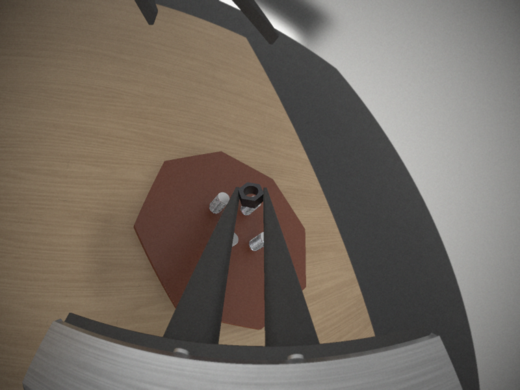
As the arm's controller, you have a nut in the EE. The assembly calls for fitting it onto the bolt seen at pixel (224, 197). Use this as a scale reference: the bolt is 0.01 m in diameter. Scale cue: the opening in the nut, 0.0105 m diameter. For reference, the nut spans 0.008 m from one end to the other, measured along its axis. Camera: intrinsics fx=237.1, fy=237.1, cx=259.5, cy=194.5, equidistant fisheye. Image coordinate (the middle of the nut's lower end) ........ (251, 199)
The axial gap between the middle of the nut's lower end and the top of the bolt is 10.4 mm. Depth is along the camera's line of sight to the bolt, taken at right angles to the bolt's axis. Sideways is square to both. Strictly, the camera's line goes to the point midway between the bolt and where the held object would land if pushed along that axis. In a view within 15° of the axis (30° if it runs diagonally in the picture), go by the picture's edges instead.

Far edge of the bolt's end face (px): (227, 194)
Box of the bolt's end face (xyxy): [218, 192, 229, 203]
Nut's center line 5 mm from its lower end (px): (251, 194)
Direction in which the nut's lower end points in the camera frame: [-0.02, 0.67, 0.74]
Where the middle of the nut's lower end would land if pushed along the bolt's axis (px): (243, 206)
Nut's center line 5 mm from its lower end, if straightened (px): (254, 195)
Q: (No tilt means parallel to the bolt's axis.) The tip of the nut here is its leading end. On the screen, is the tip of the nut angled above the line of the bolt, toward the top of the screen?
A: No
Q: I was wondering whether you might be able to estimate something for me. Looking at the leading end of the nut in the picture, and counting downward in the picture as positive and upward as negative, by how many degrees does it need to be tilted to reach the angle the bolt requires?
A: -30.2°
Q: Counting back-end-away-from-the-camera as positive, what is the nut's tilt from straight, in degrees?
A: -14.3 degrees
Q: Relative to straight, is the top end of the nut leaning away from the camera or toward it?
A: It leans 14.3 degrees toward the camera.
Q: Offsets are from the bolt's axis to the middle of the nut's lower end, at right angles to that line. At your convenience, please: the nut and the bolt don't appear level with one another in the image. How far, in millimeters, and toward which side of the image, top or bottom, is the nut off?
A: Toward the bottom, 15 mm
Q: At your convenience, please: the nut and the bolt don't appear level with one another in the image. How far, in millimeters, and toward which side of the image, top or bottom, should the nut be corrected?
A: Toward the top, 15 mm
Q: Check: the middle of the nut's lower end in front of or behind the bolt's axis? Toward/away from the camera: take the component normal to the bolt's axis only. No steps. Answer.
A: Behind
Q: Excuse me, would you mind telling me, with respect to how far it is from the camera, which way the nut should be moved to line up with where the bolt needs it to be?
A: Nearer the camera
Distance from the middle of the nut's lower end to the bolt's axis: 17 mm
